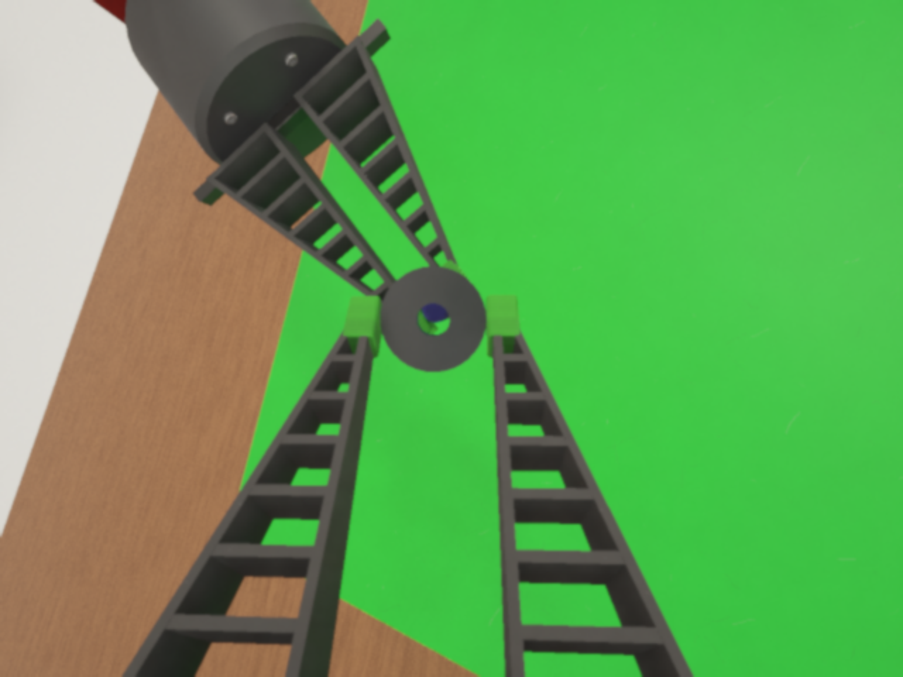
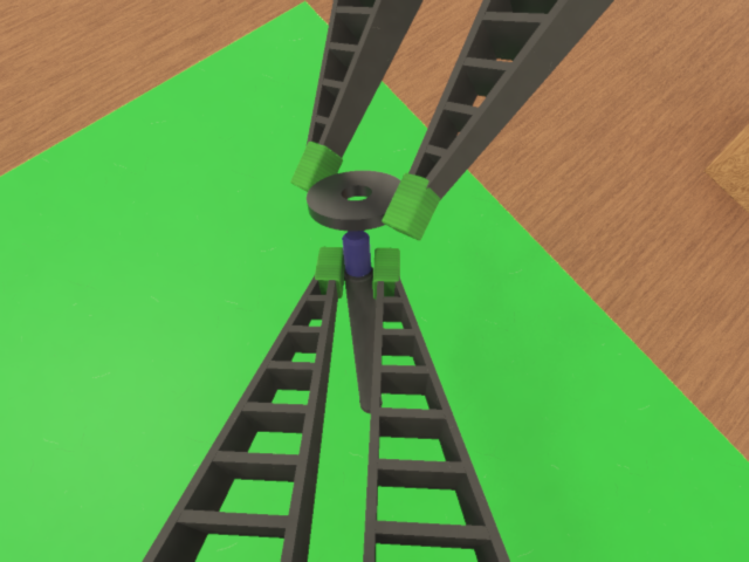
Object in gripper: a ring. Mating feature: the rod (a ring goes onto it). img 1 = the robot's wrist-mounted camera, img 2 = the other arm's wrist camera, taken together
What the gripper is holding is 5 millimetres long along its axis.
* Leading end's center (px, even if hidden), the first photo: (434, 318)
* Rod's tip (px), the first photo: (435, 308)
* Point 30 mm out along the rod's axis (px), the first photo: (428, 314)
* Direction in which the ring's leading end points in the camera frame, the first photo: [0.05, -0.09, 0.99]
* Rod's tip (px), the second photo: (355, 234)
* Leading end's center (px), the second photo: (357, 203)
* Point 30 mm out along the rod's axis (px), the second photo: (348, 160)
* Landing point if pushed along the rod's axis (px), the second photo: (359, 231)
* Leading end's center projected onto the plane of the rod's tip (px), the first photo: (436, 316)
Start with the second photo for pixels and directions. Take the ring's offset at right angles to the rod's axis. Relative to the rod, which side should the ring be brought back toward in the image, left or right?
Left
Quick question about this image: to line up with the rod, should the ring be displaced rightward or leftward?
It should be displaced leftward.
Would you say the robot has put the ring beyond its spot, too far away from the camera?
Yes
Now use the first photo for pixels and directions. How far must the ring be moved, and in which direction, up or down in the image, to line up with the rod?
2.8 mm up
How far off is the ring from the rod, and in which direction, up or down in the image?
2.8 mm down
